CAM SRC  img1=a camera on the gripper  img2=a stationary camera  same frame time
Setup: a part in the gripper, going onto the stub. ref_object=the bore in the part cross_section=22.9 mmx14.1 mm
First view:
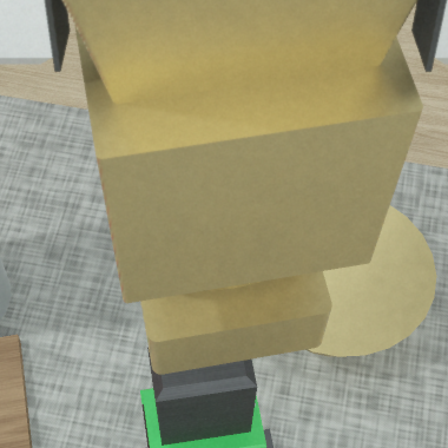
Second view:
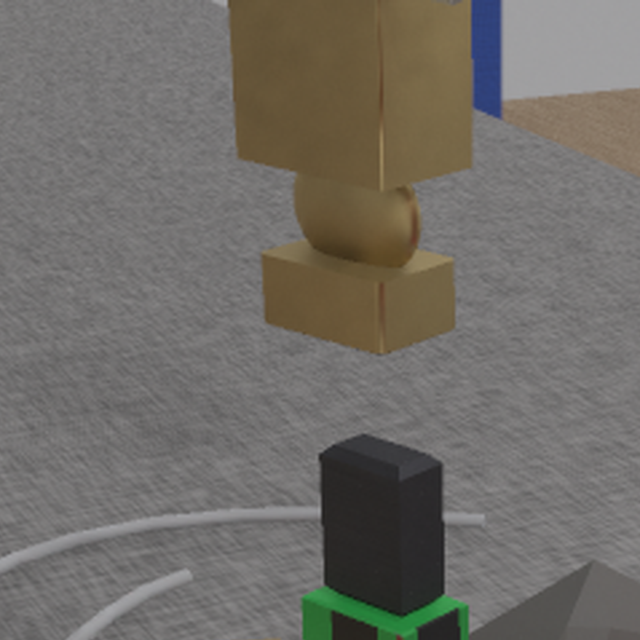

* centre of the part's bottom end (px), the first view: (227, 307)
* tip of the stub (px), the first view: (201, 363)
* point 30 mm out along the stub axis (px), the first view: (200, 294)
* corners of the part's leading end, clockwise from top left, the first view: (135, 269), (295, 243), (323, 347), (153, 376)
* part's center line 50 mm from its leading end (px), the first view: (236, 129)
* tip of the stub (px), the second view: (380, 449)
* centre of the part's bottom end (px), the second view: (359, 326)
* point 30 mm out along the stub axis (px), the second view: (376, 300)
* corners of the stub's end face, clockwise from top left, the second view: (333, 444), (363, 432), (428, 454), (398, 466)
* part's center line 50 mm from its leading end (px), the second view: (351, 58)
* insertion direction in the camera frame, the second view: [-0.04, 0.89, 0.45]
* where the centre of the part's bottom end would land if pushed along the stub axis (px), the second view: (363, 443)
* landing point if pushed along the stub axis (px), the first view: (224, 360)

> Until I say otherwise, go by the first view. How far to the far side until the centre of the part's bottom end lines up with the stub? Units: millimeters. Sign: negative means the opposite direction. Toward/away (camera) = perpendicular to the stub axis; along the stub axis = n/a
-0.7

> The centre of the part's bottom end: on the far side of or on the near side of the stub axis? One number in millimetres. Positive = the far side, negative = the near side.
0.7

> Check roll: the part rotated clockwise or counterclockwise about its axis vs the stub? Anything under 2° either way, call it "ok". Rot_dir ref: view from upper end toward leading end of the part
ok

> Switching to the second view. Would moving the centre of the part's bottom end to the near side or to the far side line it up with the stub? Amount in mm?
near side, 3.5 mm
